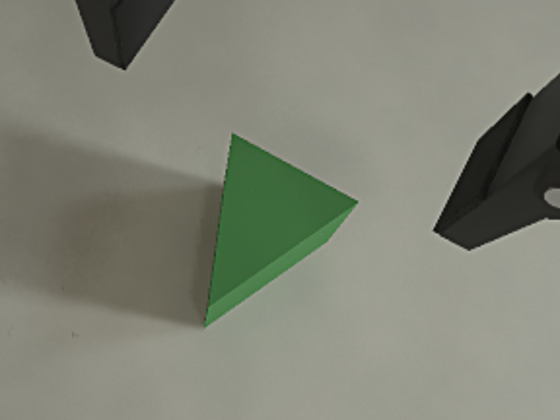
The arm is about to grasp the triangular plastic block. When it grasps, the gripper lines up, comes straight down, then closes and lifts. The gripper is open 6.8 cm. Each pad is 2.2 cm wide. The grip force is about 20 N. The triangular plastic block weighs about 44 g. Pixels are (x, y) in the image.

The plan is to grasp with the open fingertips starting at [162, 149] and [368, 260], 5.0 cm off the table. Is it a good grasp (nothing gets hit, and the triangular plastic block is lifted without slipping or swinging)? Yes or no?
No
